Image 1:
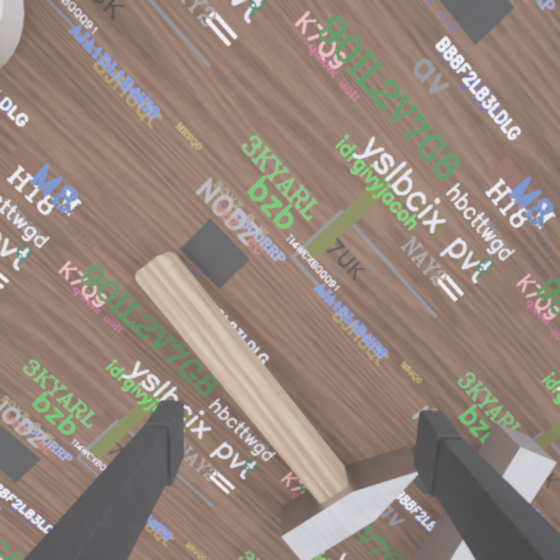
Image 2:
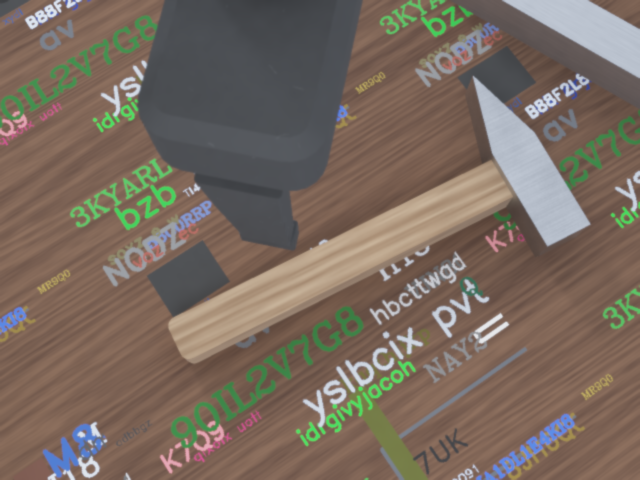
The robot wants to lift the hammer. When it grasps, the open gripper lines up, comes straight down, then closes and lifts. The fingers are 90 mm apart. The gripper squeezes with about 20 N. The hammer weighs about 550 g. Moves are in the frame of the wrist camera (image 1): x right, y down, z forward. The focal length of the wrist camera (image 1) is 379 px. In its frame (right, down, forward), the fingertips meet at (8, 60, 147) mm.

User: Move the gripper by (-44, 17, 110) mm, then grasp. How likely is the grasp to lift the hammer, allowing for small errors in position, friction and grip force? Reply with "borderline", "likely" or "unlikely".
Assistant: borderline

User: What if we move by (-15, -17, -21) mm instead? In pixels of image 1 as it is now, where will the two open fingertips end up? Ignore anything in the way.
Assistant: (125, 402) and (394, 413)

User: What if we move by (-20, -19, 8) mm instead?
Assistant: (140, 374) and (360, 383)
